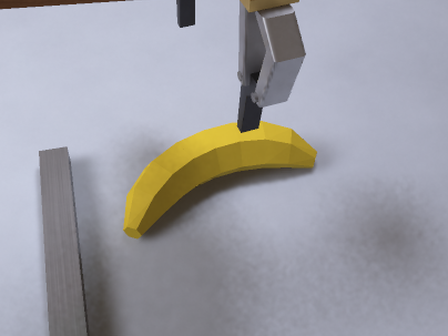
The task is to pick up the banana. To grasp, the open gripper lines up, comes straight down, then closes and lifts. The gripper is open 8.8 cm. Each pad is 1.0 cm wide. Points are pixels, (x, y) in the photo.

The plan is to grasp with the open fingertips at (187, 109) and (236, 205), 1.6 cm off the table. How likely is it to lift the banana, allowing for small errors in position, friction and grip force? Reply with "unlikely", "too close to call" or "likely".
too close to call
